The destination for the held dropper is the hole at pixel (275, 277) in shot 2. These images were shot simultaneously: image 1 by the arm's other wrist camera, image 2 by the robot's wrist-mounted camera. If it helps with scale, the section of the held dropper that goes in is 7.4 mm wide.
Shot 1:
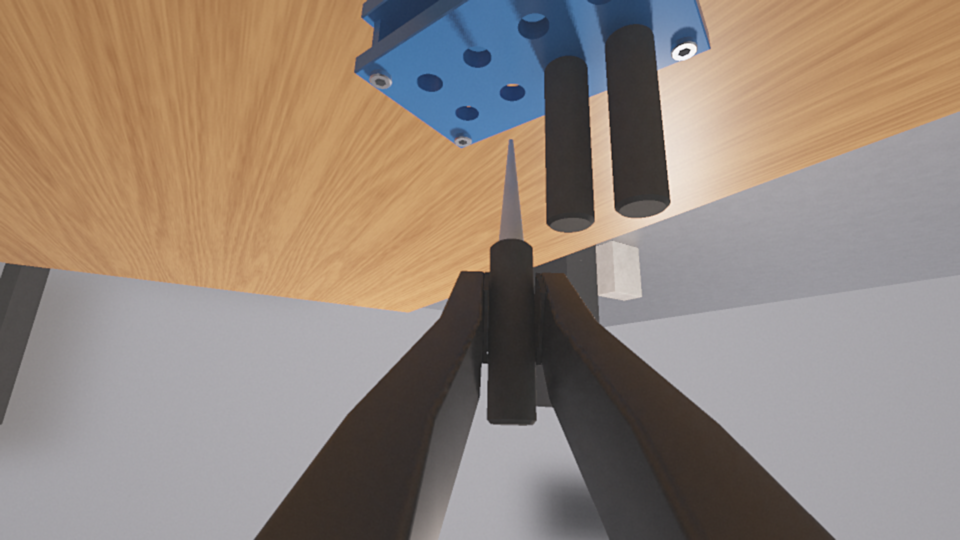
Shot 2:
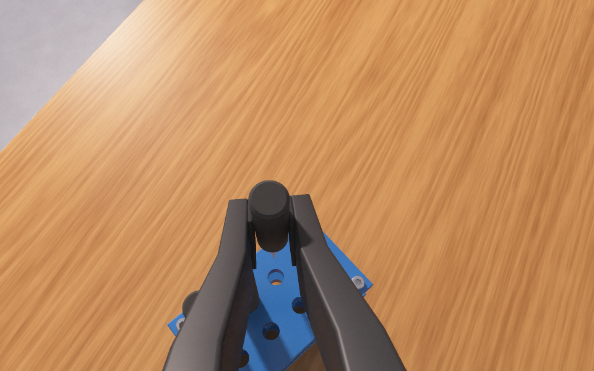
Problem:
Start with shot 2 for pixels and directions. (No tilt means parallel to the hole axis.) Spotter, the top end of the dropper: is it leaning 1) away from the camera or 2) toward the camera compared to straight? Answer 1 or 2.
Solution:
2
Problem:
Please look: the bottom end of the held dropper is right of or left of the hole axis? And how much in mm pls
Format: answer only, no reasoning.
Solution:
0.0 mm
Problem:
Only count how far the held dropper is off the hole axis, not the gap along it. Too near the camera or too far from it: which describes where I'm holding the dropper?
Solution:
Too far from it.
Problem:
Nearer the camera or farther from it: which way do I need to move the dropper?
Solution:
Nearer the camera.
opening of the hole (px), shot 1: (512, 92)
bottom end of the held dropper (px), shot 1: (511, 140)
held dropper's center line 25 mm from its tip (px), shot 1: (511, 211)
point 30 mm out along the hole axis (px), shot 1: (511, 182)
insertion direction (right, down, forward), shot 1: [0.03, -0.96, 0.27]
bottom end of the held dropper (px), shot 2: (274, 256)
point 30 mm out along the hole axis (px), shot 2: (274, 258)
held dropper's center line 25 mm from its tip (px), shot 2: (273, 244)
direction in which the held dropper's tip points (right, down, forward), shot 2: [-0.03, 0.35, 0.94]
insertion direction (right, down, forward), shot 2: [-0.02, 0.44, 0.90]
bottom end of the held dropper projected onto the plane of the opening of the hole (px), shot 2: (274, 264)
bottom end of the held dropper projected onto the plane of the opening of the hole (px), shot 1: (511, 106)
